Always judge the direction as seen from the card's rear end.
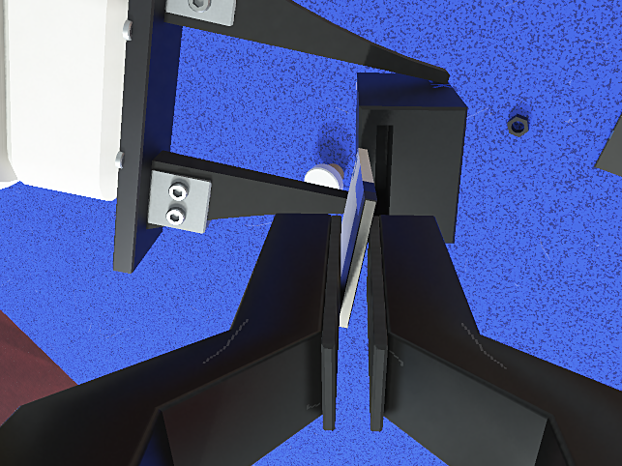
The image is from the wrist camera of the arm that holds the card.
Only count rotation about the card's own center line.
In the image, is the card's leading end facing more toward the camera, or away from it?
Away

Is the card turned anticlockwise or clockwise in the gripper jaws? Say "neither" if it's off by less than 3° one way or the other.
Clockwise
